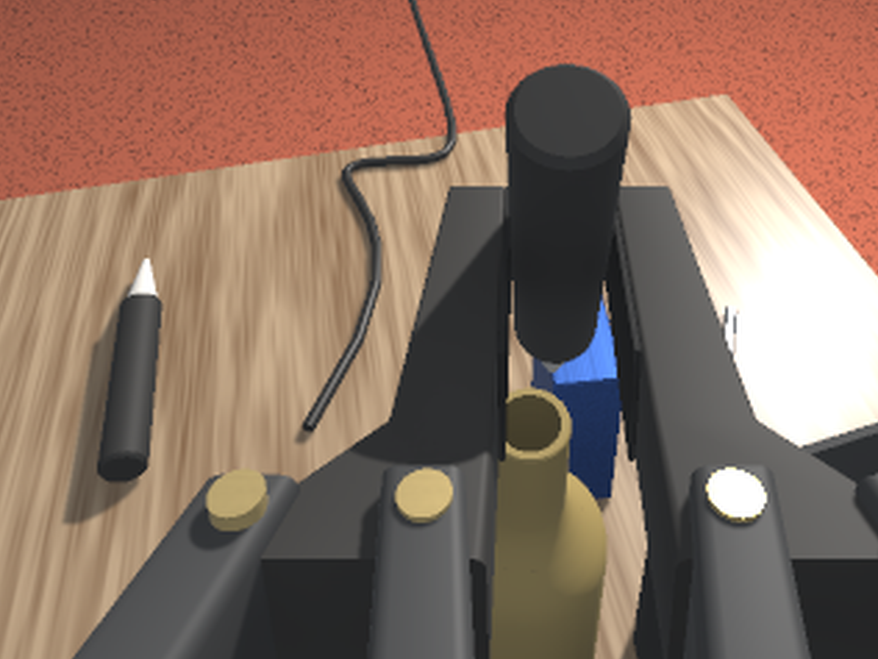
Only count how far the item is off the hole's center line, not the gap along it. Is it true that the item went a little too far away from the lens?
Yes
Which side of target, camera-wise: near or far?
Far.
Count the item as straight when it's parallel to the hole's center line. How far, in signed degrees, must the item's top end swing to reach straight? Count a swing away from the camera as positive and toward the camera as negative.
+21°
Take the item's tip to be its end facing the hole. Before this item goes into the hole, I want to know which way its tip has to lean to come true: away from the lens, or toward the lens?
Toward the lens
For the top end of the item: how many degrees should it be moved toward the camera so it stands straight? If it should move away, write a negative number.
-21°
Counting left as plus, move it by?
3.7 mm
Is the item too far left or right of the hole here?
right
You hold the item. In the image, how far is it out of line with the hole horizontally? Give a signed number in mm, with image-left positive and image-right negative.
-3.7 mm
